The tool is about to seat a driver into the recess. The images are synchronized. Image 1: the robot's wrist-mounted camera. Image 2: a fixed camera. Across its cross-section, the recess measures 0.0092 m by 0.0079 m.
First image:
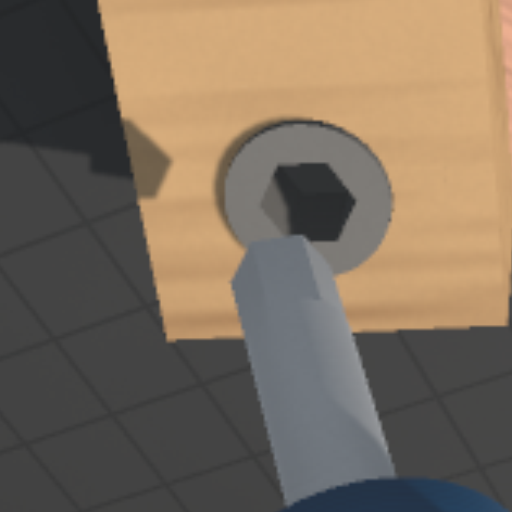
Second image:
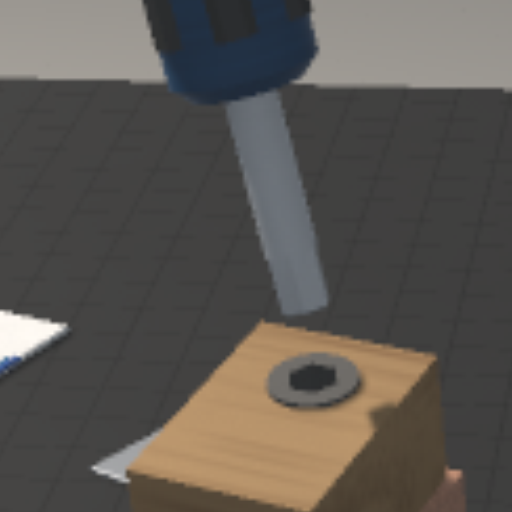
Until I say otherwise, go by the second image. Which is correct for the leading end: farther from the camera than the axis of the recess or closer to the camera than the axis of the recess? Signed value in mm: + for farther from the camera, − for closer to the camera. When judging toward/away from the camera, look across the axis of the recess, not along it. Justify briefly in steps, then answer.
The second image: leading end at (306, 308), recess at (312, 378)
The first image: leading end at (279, 270), recess at (307, 203)
Let g be the gap along the axis, d the offset away from the second image's camera, and s the offset to the right in the second image
s ≈ 0.3 mm
In the second image it looks 11.4 mm out along the axis: 0.84 g + 0.55 d = 11.4
In the first image it looks -0.9 mm across the axis (right is positive): 0.79 d - 0.62 s = -0.9
Solving: g = 14.2 mm, d = -0.9 mm
Answer: -0.9

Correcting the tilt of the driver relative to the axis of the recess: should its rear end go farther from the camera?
No

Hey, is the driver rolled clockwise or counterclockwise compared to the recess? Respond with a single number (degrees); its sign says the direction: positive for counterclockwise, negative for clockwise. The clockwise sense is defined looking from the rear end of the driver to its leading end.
-2
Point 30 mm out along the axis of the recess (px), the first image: (264, 368)
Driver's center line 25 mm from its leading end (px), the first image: (332, 459)
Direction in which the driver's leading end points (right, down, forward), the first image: [-0.25, -0.71, 0.66]
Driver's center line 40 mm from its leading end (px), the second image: (245, 75)
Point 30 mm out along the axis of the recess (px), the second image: (294, 223)
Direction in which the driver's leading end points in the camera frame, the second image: [0.26, 0.94, 0.23]
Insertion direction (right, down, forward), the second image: [0.13, 0.85, 0.51]
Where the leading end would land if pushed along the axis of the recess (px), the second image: (314, 380)
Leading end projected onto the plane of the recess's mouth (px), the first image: (299, 197)

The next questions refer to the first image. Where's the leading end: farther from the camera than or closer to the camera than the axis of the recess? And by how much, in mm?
Closer, 0.3 mm
